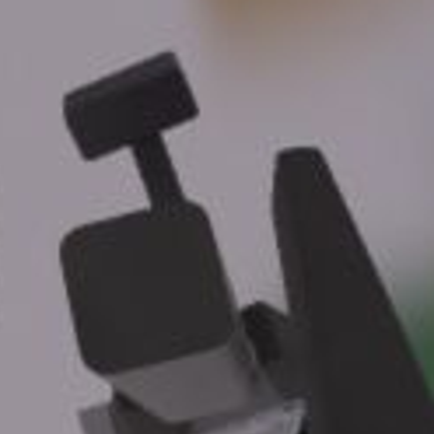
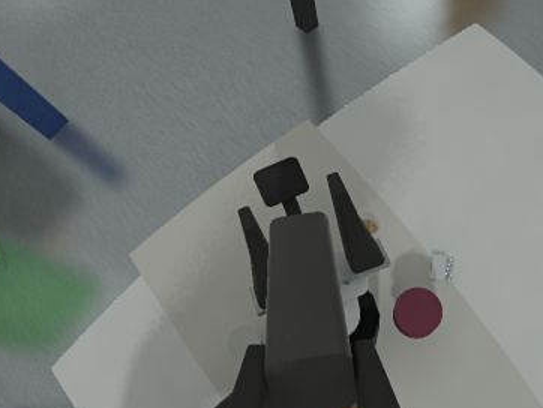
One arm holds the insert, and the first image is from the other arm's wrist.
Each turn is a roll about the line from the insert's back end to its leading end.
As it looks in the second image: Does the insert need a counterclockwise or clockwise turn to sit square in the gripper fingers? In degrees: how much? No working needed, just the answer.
6° clockwise
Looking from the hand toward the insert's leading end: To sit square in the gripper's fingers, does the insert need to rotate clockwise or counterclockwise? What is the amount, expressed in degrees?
6° clockwise
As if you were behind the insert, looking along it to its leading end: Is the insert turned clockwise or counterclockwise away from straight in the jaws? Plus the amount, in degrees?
6° counterclockwise
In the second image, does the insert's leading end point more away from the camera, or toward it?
Away
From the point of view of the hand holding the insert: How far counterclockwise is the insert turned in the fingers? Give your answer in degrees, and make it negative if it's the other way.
+6
